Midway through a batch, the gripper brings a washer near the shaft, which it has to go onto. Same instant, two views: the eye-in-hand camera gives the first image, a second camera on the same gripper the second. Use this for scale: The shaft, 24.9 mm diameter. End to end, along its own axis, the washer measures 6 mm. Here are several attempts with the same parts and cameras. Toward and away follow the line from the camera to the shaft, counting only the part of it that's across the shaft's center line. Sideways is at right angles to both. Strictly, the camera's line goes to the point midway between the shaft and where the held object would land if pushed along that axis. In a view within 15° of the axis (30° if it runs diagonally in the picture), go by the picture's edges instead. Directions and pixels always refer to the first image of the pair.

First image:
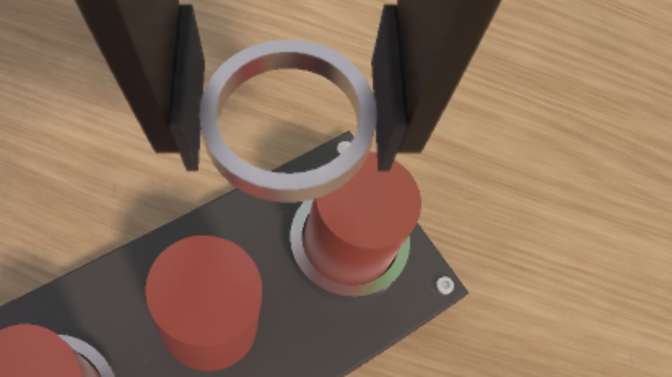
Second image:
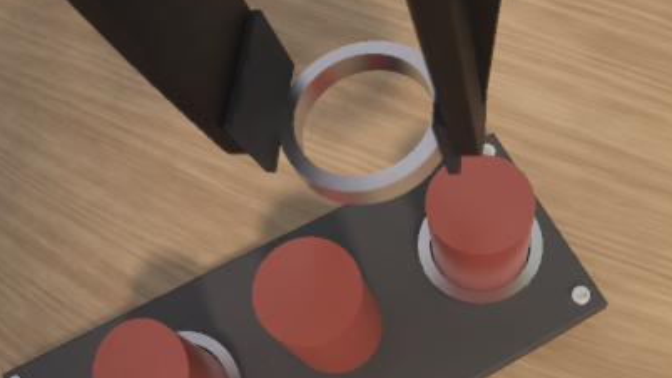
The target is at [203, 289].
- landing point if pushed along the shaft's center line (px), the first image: [277, 191]

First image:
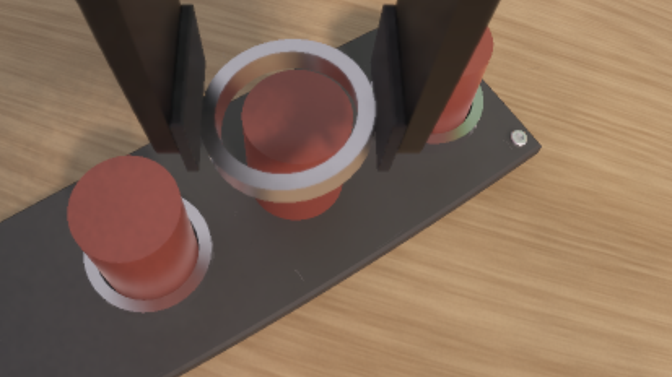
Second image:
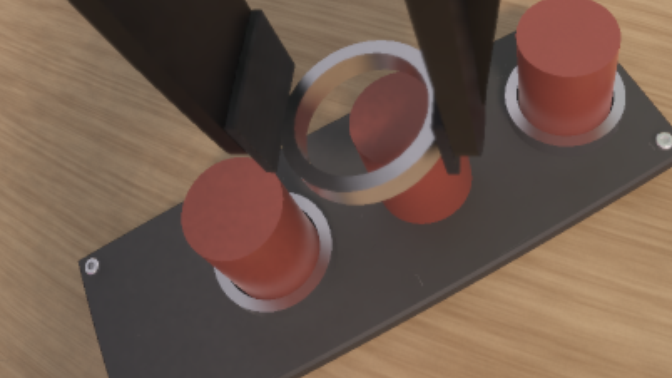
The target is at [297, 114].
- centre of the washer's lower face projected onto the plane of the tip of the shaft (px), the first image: [289, 168]

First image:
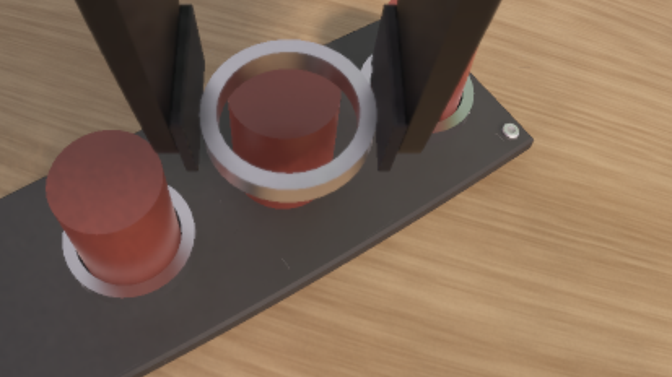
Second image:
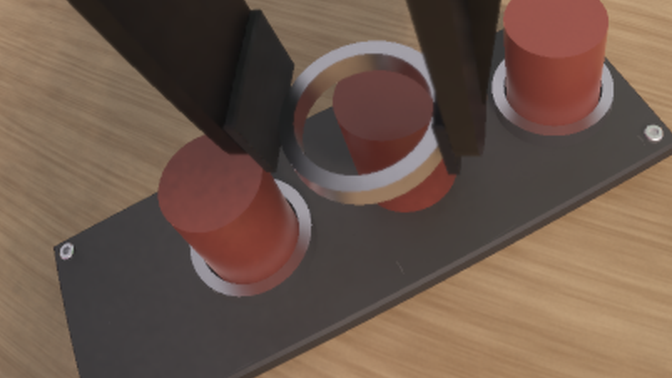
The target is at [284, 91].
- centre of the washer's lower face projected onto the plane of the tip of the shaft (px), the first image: [287, 158]

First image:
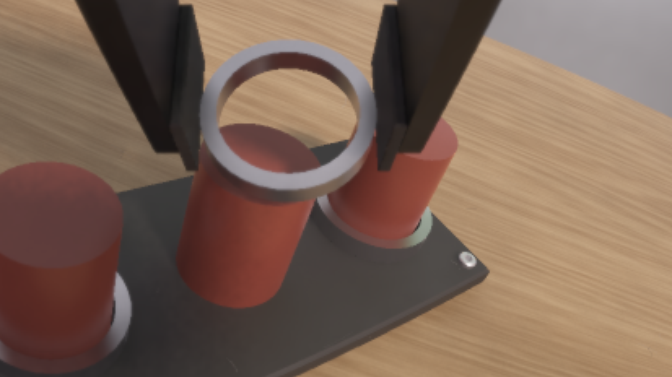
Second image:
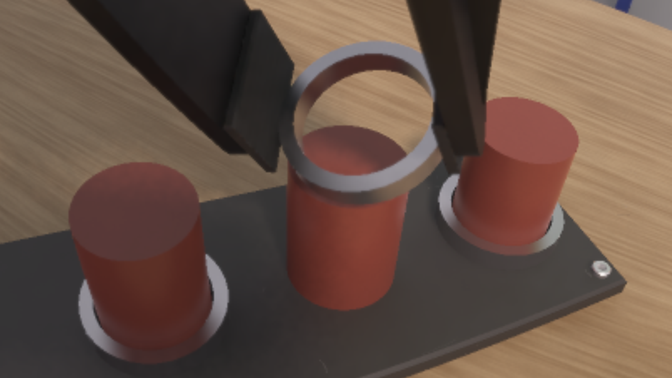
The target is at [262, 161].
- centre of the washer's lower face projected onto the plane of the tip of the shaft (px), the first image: [275, 164]

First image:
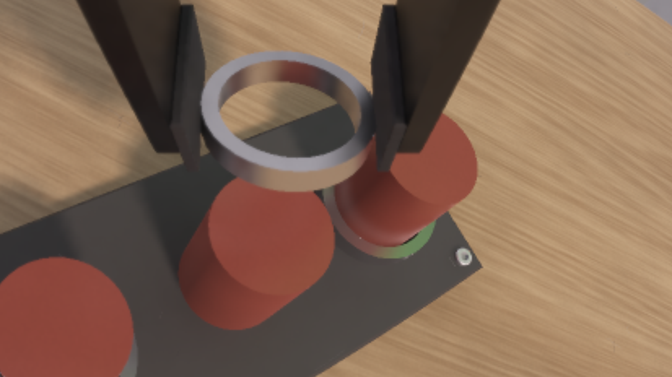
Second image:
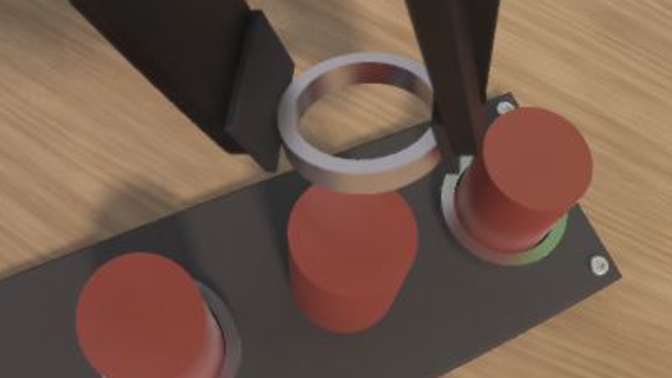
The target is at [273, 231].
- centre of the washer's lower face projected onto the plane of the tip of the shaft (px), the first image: [271, 149]
